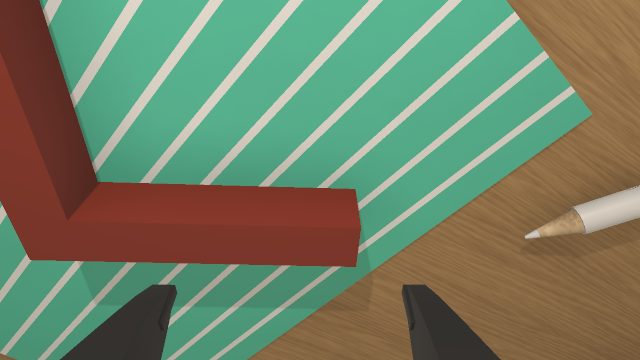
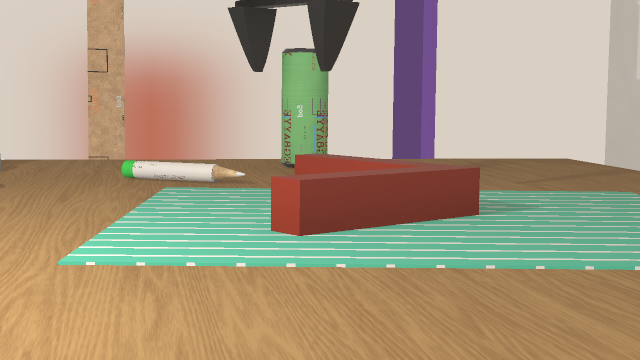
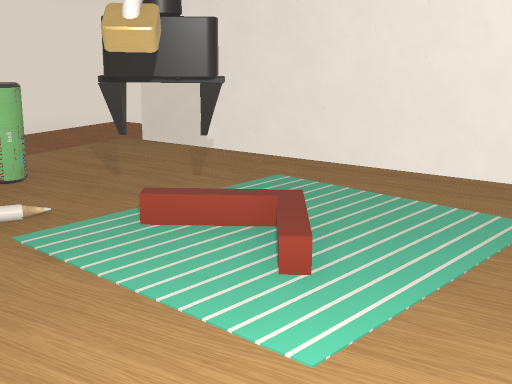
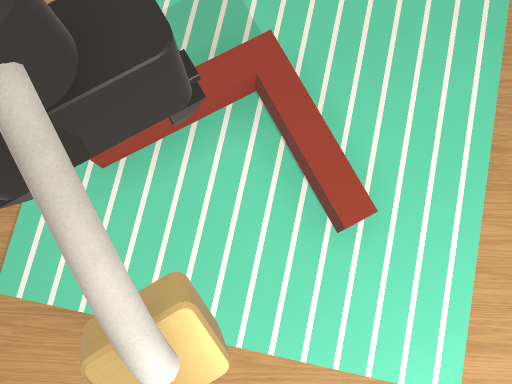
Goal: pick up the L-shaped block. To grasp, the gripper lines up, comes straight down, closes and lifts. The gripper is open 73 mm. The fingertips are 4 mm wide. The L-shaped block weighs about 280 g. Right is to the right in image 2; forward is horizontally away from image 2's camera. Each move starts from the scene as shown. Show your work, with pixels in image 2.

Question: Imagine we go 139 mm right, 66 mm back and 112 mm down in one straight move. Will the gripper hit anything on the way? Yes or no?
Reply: Path of the gripper's tip: [290, 71] to [478, 227]
Height above the table: 103 mm to -9 mm
After 117 mm, a finger hits the L-shaped block at [368, 160].
Answer: Yes

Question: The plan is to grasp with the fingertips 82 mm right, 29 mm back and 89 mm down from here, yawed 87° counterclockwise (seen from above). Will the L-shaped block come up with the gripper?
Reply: Open fingertips: [360, 192] and [429, 187]
Their height above the table: 14 mm
Way in: clear.
The fingers overlap it by 21 mm from their tips.
Width at the pads: 27 mm
Once gripped, the pads press on it head-on.
Weight: about 280 g
Center of mass: [374, 189], 41 mm horizontally from the middle of where it's gripped
The pads can hold that.
Answer: Yes

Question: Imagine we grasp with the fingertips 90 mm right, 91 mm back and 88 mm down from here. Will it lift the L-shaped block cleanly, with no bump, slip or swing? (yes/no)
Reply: Open fingertips: [376, 193] and [455, 203]
Their height above the table: 14 mm
Way in: clear.
The fingers overlap it by 20 mm from their tips.
Width at the pads: 27 mm
Once gripped, the pads press on it head-on.
Weight: about 280 g
Center of mass: [374, 189], 40 mm horizontally from the middle of where it's gripped
The pads can hold that.
Answer: yes
